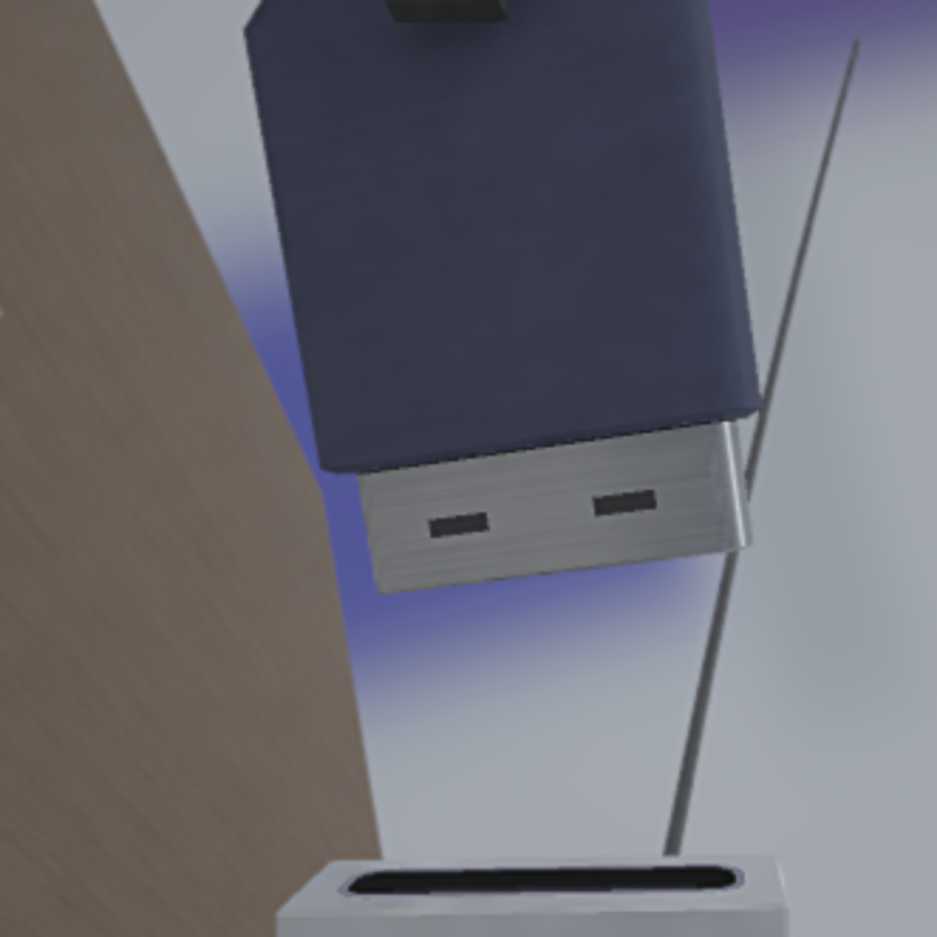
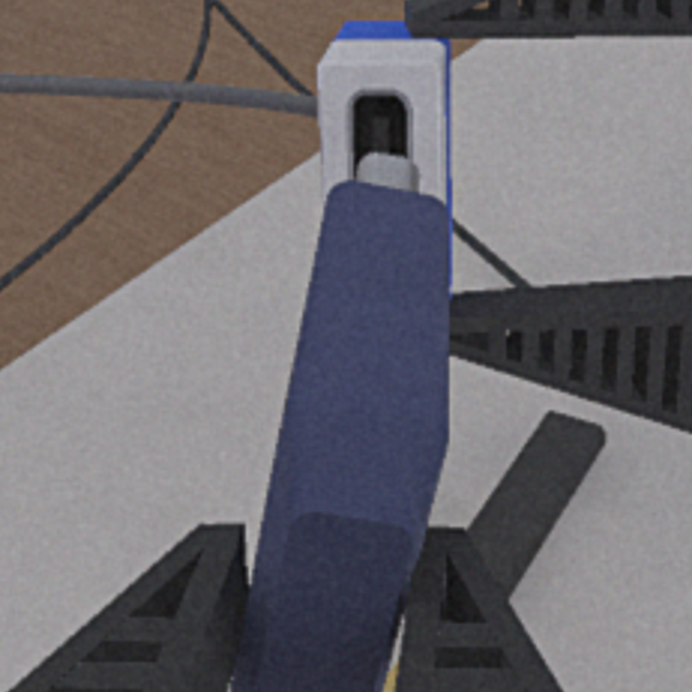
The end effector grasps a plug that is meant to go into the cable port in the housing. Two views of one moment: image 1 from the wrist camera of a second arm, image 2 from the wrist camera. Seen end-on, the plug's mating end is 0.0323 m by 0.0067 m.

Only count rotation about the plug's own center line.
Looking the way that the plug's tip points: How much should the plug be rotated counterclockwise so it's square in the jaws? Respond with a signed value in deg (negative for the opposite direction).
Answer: +13
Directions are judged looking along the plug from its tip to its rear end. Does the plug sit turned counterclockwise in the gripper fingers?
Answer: Yes
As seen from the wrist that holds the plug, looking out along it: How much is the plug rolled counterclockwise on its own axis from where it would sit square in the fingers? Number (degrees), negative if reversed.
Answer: -13
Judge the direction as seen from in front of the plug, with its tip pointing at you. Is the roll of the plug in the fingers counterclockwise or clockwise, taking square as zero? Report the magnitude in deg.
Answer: Counterclockwise, 13 degrees
